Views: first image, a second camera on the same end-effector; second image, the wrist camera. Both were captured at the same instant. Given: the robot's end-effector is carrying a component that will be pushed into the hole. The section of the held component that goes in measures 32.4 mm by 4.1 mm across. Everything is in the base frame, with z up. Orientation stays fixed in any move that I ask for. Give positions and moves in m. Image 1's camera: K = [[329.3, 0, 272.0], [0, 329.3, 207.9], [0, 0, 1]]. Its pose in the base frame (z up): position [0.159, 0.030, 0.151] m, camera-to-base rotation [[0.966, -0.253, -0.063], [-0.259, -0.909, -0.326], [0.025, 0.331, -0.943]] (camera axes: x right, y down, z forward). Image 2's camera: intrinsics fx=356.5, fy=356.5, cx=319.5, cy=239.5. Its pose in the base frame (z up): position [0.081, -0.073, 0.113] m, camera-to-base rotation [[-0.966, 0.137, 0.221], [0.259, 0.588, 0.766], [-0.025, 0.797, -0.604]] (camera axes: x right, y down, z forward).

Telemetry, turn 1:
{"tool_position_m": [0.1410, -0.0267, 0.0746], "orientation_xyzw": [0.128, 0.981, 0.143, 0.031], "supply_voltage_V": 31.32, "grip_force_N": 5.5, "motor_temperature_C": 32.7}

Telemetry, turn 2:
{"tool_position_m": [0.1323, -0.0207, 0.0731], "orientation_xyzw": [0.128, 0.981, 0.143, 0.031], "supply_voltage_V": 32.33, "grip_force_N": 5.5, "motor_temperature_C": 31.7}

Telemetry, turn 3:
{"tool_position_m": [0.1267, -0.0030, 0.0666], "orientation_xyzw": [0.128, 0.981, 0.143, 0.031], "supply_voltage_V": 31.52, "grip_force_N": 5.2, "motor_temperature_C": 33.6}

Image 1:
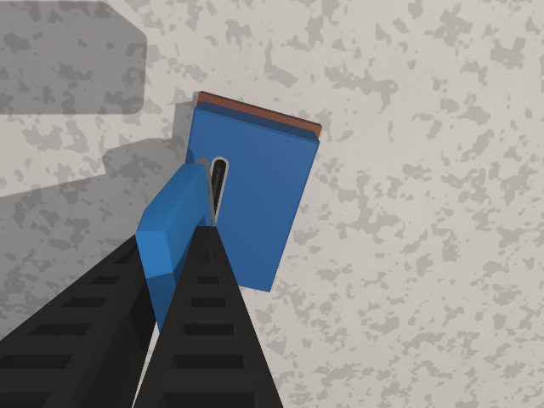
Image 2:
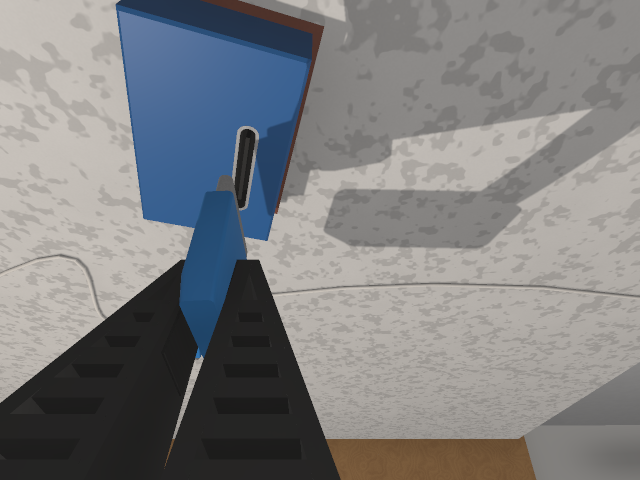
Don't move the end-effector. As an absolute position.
[0.1267, -0.0030, 0.0666]
